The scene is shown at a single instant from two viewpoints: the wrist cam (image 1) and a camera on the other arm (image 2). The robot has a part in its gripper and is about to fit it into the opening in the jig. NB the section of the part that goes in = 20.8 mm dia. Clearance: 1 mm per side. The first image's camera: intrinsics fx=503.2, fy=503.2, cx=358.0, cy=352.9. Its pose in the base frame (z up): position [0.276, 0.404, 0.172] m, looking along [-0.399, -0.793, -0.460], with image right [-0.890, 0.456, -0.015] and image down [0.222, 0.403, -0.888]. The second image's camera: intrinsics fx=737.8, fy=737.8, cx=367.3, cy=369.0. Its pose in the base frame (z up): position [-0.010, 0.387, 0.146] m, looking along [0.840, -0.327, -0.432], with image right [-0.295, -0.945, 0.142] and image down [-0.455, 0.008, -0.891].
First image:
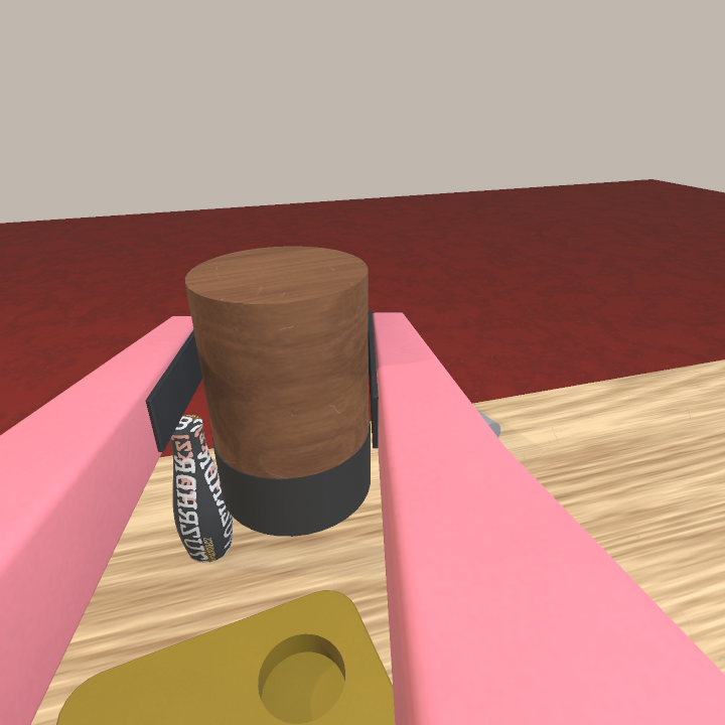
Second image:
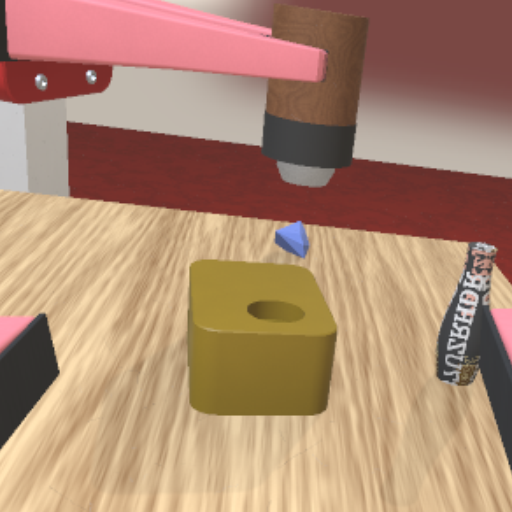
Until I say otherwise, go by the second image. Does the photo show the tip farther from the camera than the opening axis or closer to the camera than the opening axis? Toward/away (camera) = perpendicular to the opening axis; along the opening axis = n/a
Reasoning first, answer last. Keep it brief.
The second image: tip at (304, 180), opening at (276, 311)
The first image: tip at (300, 507), opening at (302, 675)
Let g be the gap along the axis, d the offset away from the second image's camera, and s the offset to the right in the second image
s ≈ 5.7 mm
In the second image it looks 47.6 mm out along the axis: 0.93 g + 0.38 d = 47.6
In the first image it looks 3.7 mm across the axis (right is positive): -1.0 d - 0.02 s = 3.7
Solving: g = 52.7 mm, d = -3.8 mm
Answer: closer
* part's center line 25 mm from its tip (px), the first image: (291, 415)
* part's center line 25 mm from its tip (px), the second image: (311, 108)
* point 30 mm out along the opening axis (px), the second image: (283, 237)
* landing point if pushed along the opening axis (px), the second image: (290, 316)
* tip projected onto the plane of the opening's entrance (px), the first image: (313, 651)
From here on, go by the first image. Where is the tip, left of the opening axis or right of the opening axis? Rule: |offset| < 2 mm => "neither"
right
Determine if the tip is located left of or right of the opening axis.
right
